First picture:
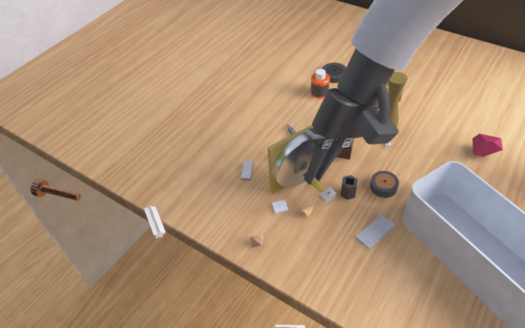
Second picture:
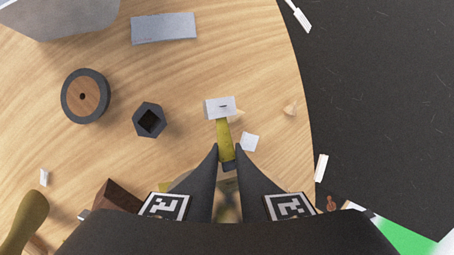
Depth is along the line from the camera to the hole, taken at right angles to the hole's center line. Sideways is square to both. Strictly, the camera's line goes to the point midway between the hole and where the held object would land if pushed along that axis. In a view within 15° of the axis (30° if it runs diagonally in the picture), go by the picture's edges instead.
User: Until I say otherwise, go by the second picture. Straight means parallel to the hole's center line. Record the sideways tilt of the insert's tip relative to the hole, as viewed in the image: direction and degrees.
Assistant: Right, 9°
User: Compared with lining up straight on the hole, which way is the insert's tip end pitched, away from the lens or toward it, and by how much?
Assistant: Toward the lens, 5°
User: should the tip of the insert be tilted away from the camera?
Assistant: yes
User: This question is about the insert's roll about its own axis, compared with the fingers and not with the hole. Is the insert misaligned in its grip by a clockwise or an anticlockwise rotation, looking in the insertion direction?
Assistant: Anticlockwise
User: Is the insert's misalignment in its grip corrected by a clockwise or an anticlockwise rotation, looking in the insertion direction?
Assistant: Clockwise
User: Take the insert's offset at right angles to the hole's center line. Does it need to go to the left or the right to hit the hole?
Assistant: right
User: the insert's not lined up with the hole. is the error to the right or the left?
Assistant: to the left
